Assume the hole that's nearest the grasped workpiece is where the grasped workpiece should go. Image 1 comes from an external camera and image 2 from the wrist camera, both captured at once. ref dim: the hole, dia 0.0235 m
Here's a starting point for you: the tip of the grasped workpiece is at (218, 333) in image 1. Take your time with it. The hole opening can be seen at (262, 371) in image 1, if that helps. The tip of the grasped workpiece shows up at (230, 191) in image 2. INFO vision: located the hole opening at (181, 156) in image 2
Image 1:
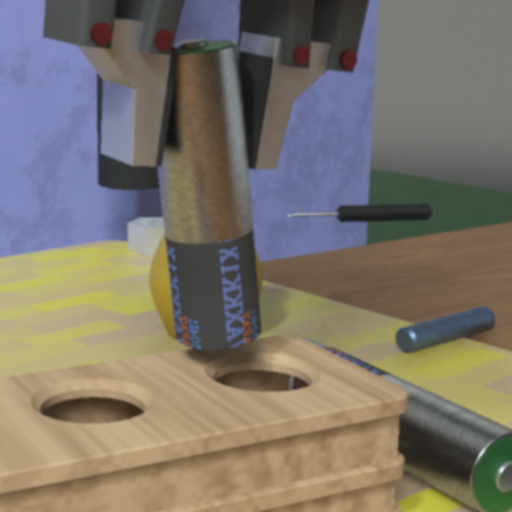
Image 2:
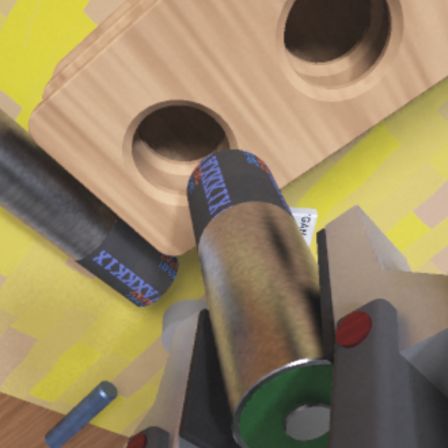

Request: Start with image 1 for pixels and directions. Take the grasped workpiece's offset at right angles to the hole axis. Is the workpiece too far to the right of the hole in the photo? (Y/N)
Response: N

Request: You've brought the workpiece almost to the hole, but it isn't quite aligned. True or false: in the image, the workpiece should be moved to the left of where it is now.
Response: False

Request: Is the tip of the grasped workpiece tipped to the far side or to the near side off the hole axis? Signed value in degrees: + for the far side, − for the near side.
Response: 5

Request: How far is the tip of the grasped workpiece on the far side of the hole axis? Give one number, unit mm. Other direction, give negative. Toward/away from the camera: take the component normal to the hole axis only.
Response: 7

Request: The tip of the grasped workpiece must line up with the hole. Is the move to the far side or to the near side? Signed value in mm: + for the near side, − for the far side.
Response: 7
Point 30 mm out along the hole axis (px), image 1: (265, 248)
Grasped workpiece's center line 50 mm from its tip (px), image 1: (199, 133)
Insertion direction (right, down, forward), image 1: [0.01, 0.98, 0.21]
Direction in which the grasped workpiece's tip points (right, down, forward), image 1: [0.12, 0.95, 0.28]
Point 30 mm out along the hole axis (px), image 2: (180, 229)
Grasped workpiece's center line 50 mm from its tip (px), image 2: (276, 323)
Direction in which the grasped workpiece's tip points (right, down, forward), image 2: [-0.21, -0.59, 0.78]
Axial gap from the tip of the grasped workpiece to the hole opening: 7 mm
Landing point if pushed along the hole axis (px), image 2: (229, 176)
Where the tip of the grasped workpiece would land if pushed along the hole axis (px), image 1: (218, 360)
